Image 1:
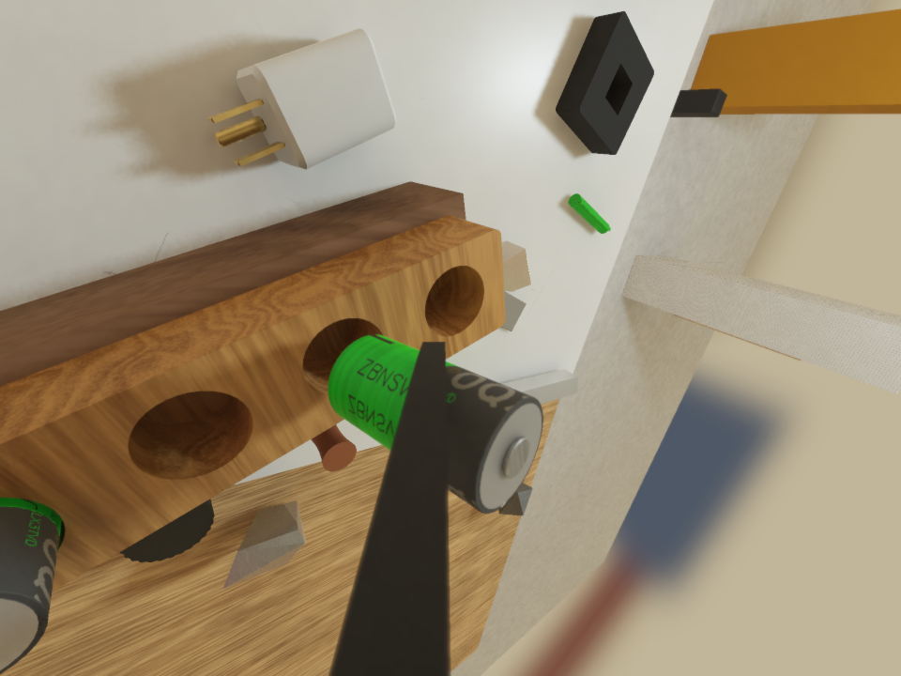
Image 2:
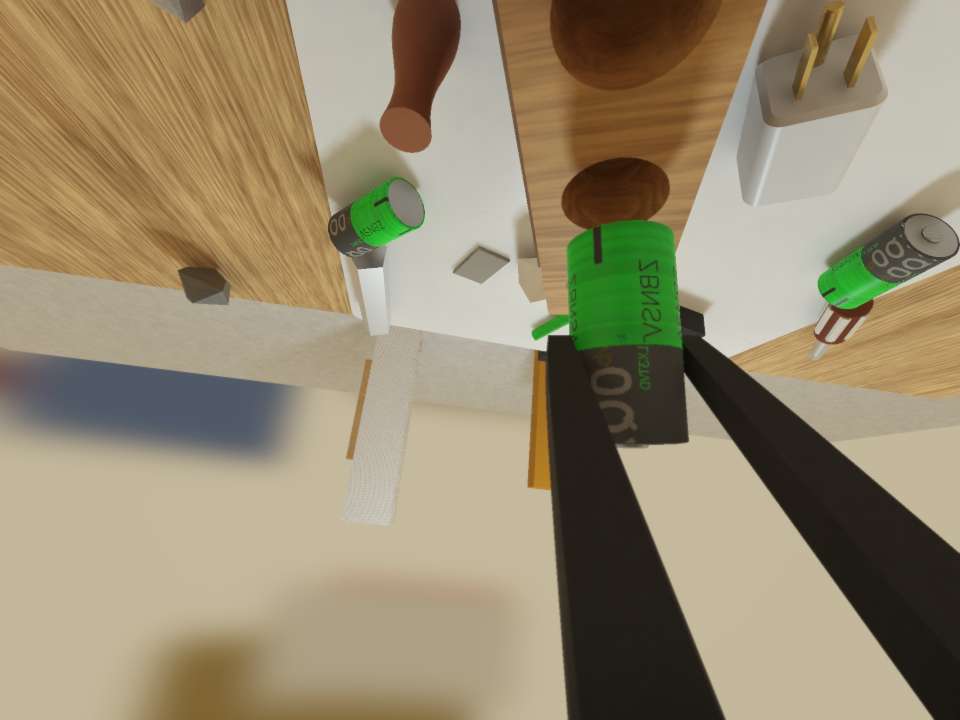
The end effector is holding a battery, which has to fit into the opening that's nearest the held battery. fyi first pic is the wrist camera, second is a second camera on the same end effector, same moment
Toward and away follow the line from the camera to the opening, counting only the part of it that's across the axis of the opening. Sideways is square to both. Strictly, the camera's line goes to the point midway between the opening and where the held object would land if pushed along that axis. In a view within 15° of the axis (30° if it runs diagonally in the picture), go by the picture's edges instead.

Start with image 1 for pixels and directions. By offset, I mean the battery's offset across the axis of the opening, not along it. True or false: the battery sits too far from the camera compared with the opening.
False
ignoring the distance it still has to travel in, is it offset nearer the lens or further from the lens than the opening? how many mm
nearer the lens, 1 mm
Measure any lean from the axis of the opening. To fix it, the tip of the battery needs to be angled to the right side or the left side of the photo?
It needs to be angled to the right side.
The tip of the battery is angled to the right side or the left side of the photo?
It is angled to the left side.
